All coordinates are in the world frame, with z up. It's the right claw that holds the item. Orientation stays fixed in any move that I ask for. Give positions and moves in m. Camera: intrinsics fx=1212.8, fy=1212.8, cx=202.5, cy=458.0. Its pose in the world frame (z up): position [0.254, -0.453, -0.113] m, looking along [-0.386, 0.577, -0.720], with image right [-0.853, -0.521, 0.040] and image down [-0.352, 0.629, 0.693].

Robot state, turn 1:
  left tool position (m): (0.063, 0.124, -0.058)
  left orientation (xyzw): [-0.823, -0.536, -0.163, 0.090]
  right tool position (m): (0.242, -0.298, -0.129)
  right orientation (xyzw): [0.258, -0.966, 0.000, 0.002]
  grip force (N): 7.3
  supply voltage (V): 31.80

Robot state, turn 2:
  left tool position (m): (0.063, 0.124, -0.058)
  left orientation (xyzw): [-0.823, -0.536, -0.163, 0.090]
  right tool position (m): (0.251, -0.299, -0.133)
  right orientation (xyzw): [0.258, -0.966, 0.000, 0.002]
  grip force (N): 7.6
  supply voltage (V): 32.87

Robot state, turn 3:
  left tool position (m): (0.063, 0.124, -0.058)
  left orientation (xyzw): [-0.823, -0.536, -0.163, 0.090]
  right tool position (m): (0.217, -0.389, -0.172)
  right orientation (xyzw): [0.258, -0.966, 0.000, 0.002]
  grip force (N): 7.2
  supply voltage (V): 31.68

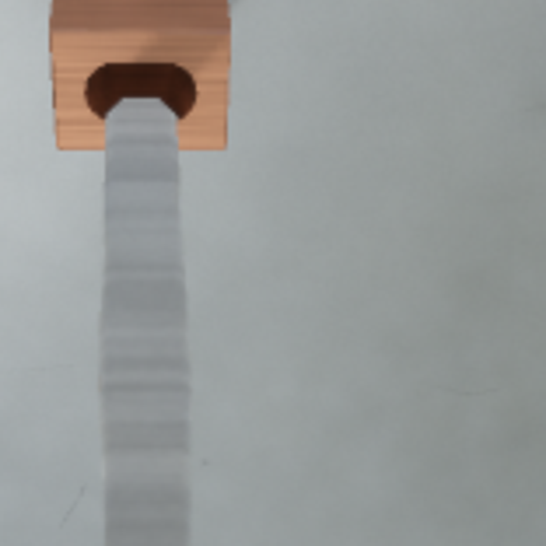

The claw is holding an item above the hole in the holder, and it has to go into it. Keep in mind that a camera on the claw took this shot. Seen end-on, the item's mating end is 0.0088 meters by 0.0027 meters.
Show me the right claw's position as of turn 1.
(0.242, -0.298, -0.129)
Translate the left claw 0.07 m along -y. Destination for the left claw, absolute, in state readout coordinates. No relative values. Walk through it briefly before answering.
Now at (0.063, 0.124, -0.058)
Move by (0.000, -0.070, 0.000)
x: 0.063 + 0.000 = 0.063
y: 0.124 - 0.070 = 0.054
z: -0.058 + 0.000 = -0.058
=> (0.063, 0.054, -0.058)
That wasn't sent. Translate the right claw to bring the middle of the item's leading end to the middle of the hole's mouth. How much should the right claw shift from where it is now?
(0.000, 0.000, -0.003)
